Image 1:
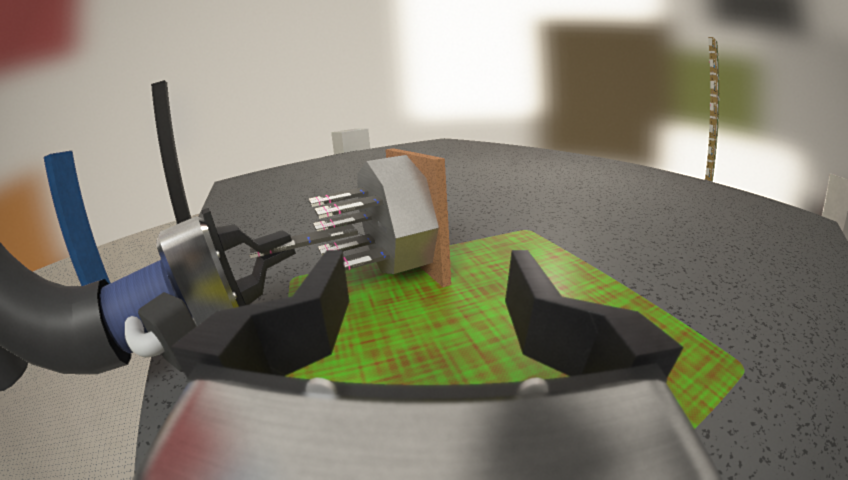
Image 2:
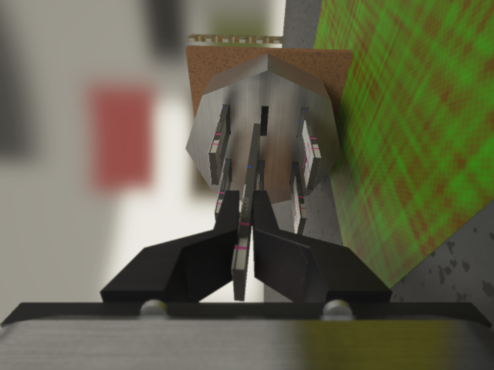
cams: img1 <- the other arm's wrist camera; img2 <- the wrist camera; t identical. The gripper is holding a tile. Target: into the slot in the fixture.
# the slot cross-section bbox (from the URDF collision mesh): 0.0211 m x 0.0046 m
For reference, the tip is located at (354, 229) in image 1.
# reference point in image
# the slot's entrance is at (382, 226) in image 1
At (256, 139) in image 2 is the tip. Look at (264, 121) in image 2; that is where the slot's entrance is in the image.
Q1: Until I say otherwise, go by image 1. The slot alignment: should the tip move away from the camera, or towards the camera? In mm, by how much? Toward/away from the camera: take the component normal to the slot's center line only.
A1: away, 2.3 mm

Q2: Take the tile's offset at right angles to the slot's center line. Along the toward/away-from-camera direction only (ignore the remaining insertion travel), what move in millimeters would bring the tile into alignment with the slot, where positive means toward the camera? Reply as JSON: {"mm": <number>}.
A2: {"mm": -2.3}

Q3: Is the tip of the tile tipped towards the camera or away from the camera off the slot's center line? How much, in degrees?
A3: away, 0.2°

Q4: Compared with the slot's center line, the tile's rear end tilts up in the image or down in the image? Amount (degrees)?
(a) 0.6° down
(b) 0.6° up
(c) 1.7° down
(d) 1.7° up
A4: d

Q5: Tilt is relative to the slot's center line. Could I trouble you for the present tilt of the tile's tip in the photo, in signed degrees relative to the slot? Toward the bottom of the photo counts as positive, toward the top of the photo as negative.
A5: +1.7°

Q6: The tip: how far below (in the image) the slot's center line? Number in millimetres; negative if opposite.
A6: -3.4

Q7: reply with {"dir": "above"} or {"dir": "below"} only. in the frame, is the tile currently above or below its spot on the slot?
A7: {"dir": "above"}
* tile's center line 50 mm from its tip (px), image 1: (296, 241)
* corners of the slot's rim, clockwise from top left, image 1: (378, 221), (386, 227), (386, 232), (378, 226)
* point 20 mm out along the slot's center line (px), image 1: (360, 232)
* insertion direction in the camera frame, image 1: [0.89, -0.23, 0.39]
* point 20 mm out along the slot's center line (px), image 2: (263, 137)
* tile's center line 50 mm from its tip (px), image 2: (249, 200)
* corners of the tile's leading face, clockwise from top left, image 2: (254, 123), (260, 123), (259, 154), (253, 154)
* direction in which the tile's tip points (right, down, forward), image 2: [0.10, -0.65, 0.76]
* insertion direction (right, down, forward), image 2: [0.07, -0.65, 0.76]
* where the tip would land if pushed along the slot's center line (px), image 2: (258, 119)
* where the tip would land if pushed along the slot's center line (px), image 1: (382, 222)
